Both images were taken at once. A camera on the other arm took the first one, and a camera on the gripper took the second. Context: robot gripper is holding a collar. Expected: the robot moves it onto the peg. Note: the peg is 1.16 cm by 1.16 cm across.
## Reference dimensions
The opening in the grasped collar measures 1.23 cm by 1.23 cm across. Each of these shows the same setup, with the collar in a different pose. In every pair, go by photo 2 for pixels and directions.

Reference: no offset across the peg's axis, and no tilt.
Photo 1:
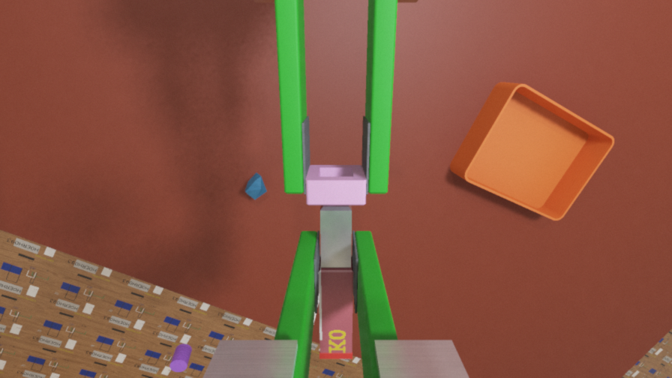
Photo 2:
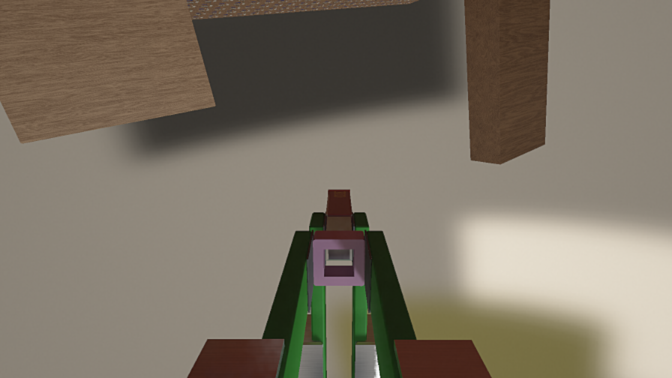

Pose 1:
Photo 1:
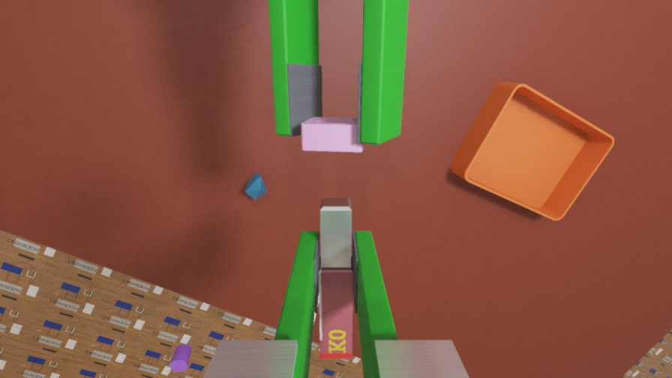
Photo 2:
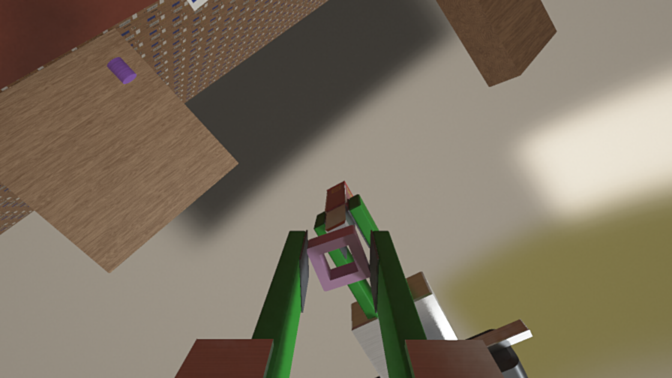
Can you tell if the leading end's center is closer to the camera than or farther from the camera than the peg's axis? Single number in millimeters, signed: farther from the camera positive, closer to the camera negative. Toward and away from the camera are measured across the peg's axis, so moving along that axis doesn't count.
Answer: -1.6

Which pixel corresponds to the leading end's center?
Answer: [339, 252]

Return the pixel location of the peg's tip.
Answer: [341, 235]

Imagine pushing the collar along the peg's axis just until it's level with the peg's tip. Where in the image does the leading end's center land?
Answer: [339, 232]

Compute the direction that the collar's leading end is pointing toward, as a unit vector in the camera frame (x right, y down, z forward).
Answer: [0.01, -0.28, 0.96]

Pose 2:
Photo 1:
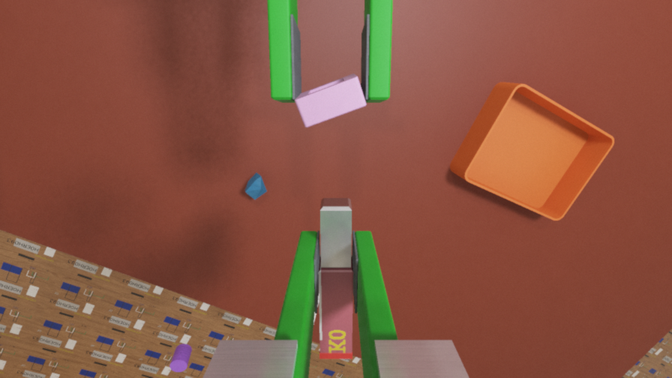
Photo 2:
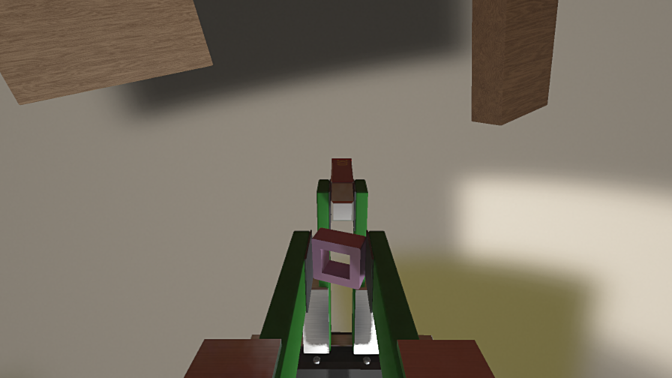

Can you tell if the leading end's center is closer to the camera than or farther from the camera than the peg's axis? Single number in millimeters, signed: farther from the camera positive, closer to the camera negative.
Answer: 1.6

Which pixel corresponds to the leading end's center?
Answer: [342, 251]

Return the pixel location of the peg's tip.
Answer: [342, 211]

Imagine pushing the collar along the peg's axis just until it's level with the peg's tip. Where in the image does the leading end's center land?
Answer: [342, 214]

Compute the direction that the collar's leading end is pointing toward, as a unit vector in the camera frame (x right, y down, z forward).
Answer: [0.35, -0.42, 0.84]
